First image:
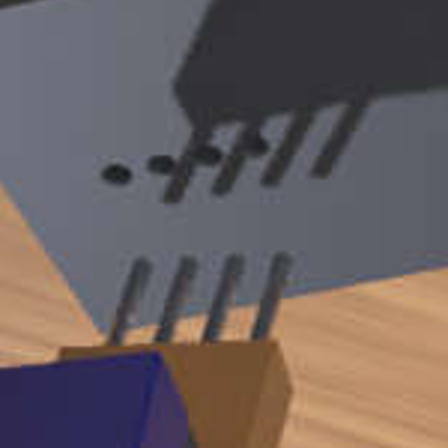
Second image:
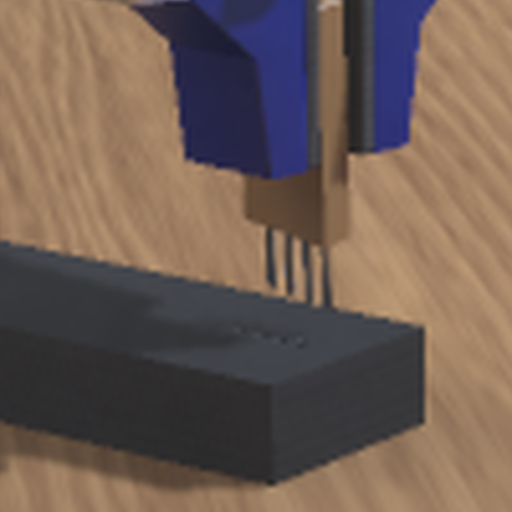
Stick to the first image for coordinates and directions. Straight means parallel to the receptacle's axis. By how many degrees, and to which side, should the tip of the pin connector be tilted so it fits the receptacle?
8.1° to the left
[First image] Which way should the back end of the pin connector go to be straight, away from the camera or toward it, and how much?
Away from the camera, 6.1 degrees.
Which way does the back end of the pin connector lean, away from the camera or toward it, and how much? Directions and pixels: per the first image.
Toward the camera, 6.1 degrees.
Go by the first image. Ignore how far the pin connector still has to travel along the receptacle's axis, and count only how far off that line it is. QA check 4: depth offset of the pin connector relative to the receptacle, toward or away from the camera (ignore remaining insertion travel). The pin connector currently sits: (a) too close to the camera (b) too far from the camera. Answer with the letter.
b
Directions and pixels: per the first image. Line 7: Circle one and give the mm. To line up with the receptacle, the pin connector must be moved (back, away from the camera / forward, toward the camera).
Forward, toward the camera, 4 mm
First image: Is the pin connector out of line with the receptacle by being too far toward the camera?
No
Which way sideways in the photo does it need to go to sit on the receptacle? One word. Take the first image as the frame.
left
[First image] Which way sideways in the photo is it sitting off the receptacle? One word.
right
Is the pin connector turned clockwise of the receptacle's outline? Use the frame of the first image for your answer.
Yes.
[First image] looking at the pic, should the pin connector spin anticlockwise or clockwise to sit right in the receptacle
anticlockwise
